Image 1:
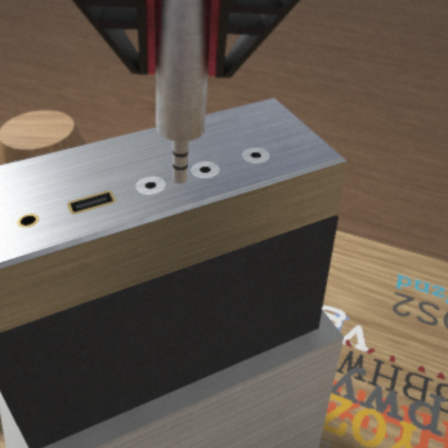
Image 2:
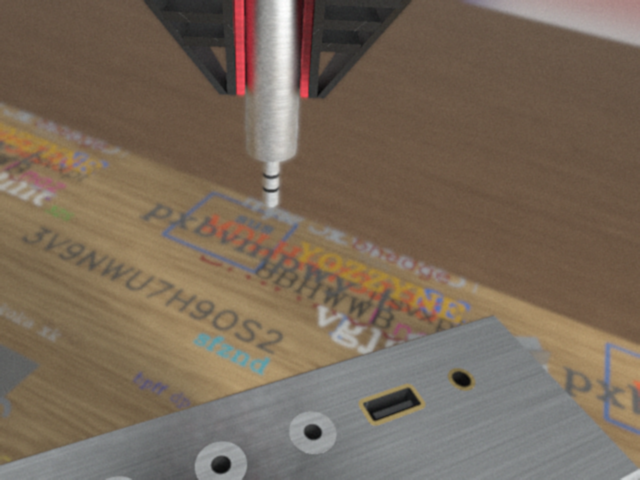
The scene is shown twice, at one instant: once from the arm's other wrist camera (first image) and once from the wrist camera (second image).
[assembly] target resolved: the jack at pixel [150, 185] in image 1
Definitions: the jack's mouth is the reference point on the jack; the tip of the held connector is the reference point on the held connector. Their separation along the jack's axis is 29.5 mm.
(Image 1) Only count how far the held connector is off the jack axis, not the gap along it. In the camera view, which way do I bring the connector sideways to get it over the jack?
To the left

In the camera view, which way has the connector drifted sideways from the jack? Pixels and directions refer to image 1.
To the right

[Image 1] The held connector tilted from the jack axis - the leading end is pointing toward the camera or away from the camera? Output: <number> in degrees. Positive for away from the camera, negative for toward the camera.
-1

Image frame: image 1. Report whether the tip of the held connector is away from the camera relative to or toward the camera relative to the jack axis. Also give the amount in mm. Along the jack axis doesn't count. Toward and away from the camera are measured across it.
Toward, 38 mm

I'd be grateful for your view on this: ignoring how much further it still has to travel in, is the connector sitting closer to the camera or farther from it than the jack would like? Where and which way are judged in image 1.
closer

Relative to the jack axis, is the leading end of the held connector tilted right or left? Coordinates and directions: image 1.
Left

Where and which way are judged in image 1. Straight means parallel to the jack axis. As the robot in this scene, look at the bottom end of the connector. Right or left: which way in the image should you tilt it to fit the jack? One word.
right
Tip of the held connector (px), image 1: (179,181)
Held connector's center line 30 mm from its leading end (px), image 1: (182,58)
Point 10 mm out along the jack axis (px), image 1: (147,159)
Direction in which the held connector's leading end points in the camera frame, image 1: [-0.07, 0.78, 0.62]
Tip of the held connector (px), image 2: (270,204)
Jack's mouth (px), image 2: (312,432)
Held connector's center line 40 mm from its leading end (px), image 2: (273,21)
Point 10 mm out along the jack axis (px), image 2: (319,401)
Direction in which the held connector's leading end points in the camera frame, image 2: [-0.07, 0.78, 0.62]
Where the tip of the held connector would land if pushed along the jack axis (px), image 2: (260,300)
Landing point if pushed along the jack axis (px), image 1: (186,268)
